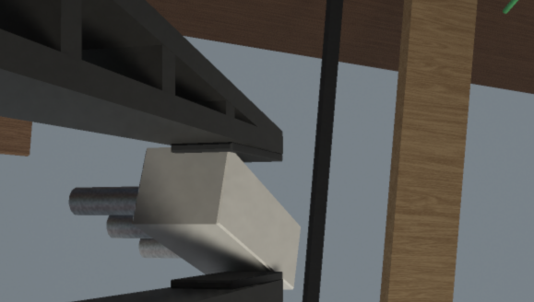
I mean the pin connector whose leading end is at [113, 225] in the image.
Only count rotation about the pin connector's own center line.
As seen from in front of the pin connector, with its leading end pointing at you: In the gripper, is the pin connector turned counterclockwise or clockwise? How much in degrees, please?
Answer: Counterclockwise, 20°
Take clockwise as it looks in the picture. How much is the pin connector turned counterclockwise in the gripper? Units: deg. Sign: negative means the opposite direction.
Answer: -20
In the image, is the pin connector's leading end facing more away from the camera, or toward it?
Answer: Away
